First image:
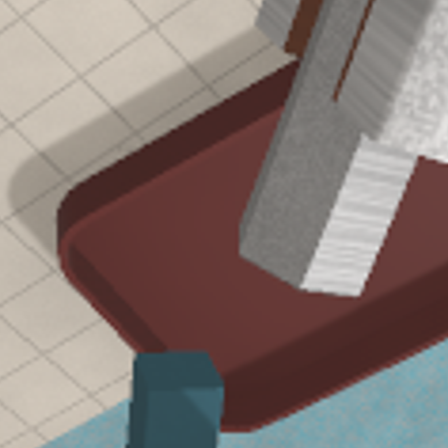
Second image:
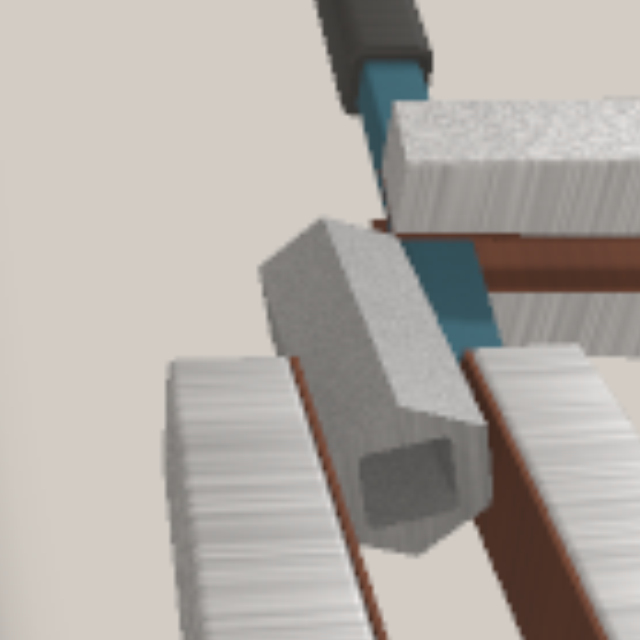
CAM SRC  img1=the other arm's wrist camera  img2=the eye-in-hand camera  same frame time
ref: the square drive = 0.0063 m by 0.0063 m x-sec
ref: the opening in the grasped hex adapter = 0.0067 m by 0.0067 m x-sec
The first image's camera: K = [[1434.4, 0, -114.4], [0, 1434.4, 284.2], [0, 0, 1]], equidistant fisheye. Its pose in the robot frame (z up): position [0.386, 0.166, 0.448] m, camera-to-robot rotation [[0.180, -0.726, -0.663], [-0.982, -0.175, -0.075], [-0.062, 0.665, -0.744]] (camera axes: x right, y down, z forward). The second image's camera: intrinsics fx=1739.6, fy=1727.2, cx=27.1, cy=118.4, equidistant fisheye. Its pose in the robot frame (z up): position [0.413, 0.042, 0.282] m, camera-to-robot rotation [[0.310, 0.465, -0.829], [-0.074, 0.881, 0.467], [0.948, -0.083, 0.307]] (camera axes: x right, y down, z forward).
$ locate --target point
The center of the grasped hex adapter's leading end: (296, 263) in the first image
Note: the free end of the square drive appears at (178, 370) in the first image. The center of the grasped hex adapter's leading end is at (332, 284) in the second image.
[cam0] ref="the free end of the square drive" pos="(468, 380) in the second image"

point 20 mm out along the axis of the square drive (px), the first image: (200, 138)
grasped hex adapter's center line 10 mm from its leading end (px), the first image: (336, 166)
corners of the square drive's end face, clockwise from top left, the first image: (132, 353), (206, 350), (226, 387), (150, 391)
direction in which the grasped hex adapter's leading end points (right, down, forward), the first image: [-0.26, 0.87, 0.42]
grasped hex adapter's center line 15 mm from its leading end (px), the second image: (369, 380)
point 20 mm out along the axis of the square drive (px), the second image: (511, 552)
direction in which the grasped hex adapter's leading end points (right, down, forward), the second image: [-0.04, -0.41, 0.91]
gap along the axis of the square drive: 0.0022 m
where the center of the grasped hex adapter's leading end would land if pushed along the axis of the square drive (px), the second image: (329, 266)
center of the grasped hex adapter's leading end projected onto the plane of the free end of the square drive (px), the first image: (294, 285)

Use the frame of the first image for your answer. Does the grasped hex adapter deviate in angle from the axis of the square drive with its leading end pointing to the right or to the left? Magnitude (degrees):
15 deg left

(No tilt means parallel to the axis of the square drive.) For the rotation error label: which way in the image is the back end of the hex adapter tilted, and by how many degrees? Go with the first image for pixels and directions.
Right, 15°

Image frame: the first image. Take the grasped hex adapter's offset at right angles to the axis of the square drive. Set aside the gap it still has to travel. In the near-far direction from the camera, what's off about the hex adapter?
It's too far from the camera.

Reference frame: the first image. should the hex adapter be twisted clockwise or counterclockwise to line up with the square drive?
clockwise

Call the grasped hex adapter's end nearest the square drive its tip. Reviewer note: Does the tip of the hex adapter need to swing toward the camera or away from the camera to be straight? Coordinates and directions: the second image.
The tip needs to swing 14° toward the camera.

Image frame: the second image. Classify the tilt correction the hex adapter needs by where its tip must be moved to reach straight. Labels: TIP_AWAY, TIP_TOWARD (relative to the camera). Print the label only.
TIP_TOWARD
